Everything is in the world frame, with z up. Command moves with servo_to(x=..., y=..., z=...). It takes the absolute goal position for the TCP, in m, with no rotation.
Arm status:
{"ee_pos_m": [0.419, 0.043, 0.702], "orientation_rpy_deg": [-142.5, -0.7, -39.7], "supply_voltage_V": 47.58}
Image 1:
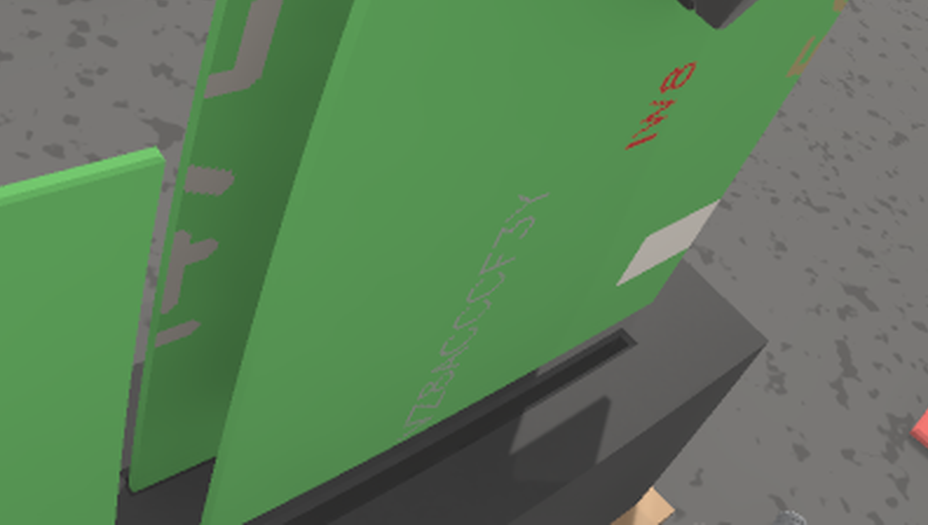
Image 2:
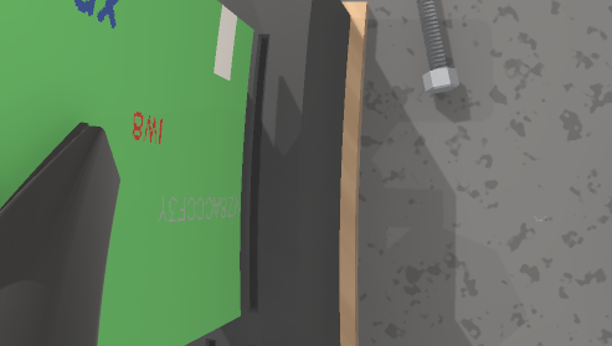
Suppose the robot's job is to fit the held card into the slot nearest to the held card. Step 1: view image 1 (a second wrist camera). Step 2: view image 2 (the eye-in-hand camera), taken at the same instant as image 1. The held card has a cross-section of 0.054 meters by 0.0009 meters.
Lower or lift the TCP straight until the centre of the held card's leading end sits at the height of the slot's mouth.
servo_to(x=0.419, y=0.043, z=0.695)
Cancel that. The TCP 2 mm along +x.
servo_to(x=0.421, y=0.043, z=0.702)
